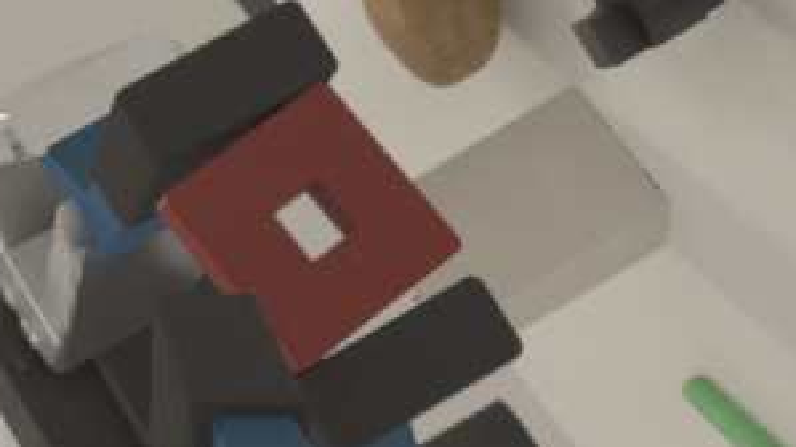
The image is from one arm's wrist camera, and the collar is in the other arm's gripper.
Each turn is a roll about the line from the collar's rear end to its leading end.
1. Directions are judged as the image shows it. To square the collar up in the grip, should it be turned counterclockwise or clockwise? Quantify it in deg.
Clockwise, 8°
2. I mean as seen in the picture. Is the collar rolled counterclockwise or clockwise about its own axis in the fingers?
Counterclockwise
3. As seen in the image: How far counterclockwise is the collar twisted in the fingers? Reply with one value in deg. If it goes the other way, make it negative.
8
